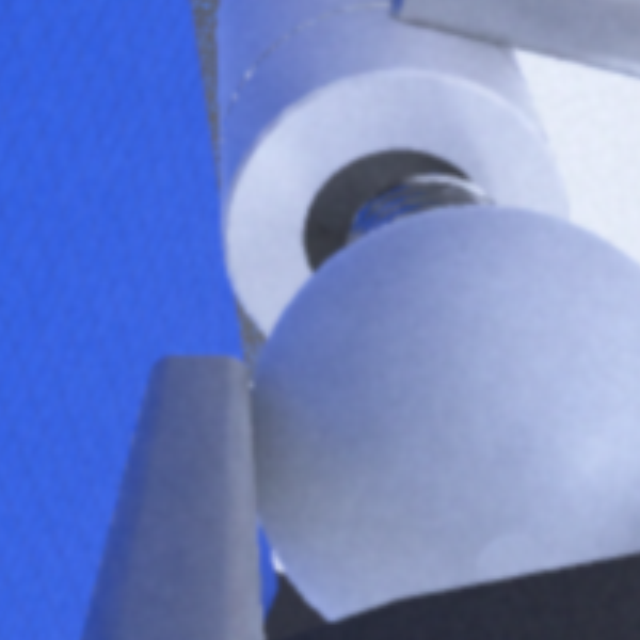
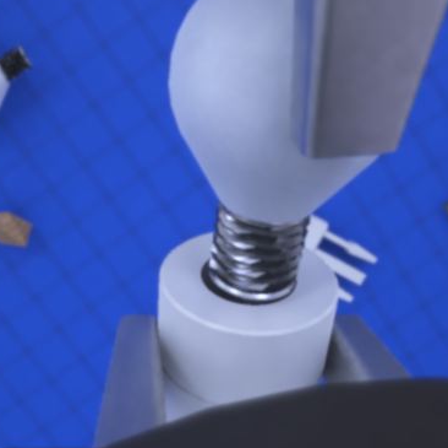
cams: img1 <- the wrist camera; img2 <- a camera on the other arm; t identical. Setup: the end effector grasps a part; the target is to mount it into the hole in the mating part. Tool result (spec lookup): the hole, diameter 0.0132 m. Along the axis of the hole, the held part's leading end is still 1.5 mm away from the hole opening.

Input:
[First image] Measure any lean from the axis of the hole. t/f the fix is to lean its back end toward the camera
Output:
false
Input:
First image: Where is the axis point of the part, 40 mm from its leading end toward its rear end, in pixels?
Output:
(510, 554)
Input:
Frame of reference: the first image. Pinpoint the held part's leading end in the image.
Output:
(427, 248)
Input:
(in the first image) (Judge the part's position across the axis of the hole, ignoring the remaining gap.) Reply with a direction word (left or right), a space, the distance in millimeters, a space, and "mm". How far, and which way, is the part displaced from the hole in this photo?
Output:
right 2 mm
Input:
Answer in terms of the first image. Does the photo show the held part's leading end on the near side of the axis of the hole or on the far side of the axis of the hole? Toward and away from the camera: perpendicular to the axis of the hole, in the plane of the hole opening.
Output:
Far side
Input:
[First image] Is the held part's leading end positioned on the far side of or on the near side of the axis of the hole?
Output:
Far side
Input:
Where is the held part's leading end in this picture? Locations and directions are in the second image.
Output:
(251, 276)
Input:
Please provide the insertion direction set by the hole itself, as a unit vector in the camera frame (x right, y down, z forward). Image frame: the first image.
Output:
[-0.01, -0.49, 0.87]
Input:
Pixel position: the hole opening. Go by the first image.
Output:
(395, 235)
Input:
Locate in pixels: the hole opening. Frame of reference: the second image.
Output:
(248, 276)
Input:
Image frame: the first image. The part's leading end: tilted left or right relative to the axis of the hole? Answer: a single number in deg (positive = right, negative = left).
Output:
-0.9
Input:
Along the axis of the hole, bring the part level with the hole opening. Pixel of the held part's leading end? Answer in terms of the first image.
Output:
(425, 239)
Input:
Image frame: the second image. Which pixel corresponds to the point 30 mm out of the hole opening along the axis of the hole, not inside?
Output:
(273, 64)
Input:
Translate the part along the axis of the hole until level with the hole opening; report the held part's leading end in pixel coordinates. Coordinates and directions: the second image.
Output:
(250, 285)
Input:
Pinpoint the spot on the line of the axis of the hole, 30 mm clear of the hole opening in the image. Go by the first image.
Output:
(441, 463)
